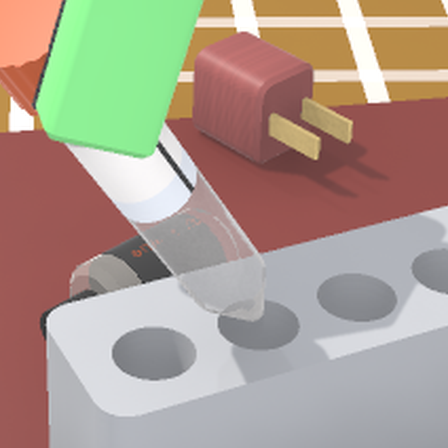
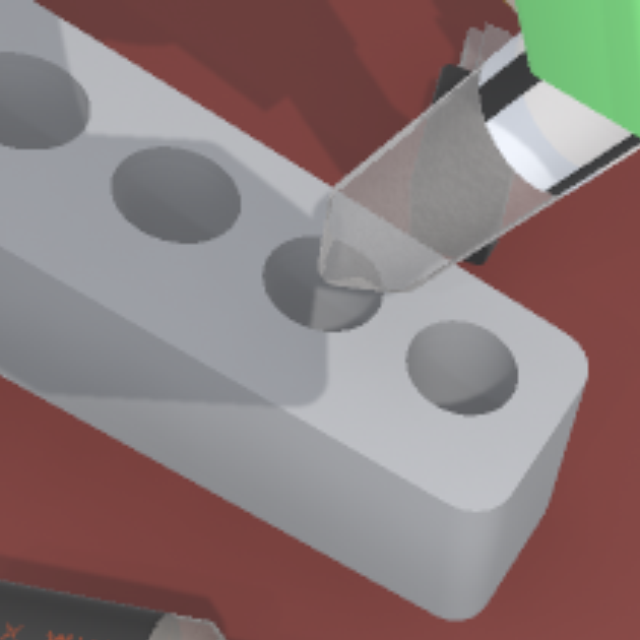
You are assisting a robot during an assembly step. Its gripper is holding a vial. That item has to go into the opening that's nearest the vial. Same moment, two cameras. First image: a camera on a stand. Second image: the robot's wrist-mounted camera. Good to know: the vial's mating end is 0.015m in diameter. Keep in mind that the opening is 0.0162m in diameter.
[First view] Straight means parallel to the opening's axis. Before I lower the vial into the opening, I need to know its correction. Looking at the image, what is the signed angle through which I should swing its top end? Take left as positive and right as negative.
-23°
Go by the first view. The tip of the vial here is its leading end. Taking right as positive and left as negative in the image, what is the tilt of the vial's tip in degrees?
23°
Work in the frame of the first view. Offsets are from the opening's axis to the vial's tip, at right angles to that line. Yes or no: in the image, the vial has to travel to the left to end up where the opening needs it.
No
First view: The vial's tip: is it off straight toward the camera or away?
Away, by 23°.
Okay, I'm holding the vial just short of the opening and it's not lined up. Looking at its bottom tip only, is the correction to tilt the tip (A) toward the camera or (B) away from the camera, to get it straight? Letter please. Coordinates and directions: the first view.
A
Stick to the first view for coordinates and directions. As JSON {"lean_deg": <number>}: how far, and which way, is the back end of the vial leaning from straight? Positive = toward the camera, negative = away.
{"lean_deg": 23}
